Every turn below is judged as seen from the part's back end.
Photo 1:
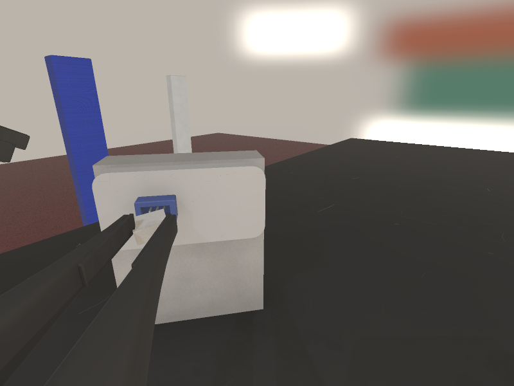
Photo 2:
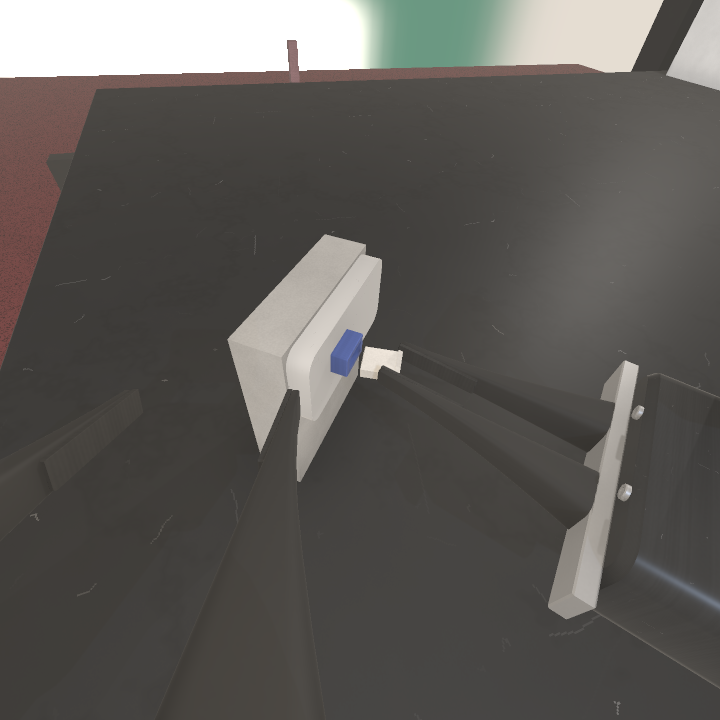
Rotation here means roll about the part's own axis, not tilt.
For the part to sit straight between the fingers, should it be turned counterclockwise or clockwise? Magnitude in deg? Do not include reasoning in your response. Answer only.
clockwise, 9°
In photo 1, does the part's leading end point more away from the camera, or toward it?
away
